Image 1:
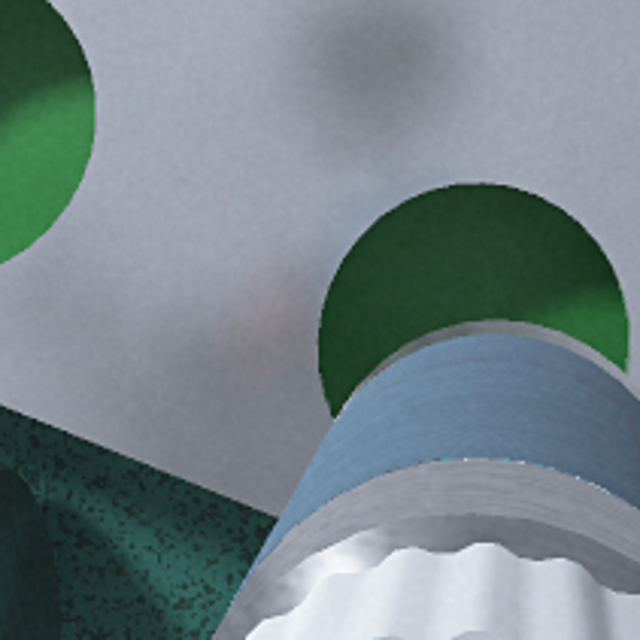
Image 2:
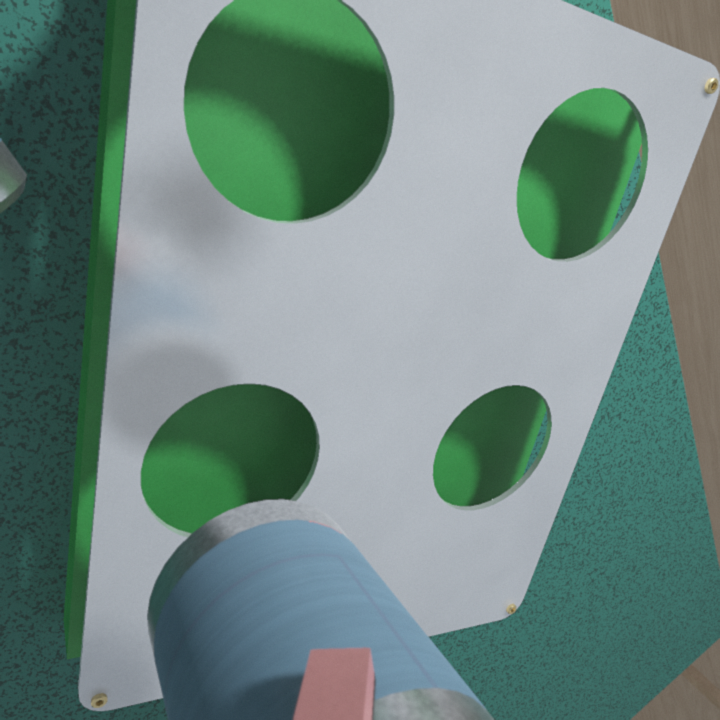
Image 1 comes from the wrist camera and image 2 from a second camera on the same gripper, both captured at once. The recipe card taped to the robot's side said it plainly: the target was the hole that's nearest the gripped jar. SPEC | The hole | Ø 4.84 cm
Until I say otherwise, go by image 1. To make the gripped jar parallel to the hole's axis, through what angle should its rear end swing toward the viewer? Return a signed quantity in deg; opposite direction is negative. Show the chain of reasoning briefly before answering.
Leading end at [498, 507]
20 mm back along its center line: [493, 579]
If it were straight, that would be at [518, 584]
The difference has a component of 12.3 px toward the viewer
At about 10.47 px/mm, that's 12.3 / 10.47 = 1.2 mm
Its rear end leans asin(1.2 / 20) = 3° that way, so its leading end points away from the viewer
Final answer: -3

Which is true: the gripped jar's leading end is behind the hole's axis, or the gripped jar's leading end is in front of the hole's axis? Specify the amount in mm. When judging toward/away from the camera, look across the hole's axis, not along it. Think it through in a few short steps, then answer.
Image 1: leading end at [498, 507], hole at [476, 343]
Image 2: leading end at [254, 589], hole at [235, 465]
Let g be the gap along the axis, d the offset away from image 1's camera, and s the offset to the right in image 1
s ≈ -3.2 mm
In image 1 it looks 17.8 mm out along the axis: 0.24 g + 0.97 d + 0.03 s = 17.8
In image 2 it looks 24.3 mm out along the axis: 0.61 g + 0.12 d + 0.79 s = 24.3
Solving: g = 42.4 mm, d = 8.0 mm
Final answer: behind, 8.0 mm

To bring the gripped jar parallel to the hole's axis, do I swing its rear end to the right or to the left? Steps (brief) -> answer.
Leading end at [498, 507]
20 mm back along its center line: [493, 579]
If it were straight, that would be at [518, 584]
The difference has a component of 22.6 px to the left
At about 10.11 px/mm, that's 22.6 / 10.11 = 2.2 mm
Its rear end leans asin(2.2 / 20) = 6° that way, so its leading end points to the right
Final answer: right
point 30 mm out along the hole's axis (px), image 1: [495, 401]
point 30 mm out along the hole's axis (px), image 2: [272, 536]
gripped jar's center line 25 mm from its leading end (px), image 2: [296, 675]
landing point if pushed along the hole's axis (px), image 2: [204, 475]
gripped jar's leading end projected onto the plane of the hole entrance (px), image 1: [470, 399]
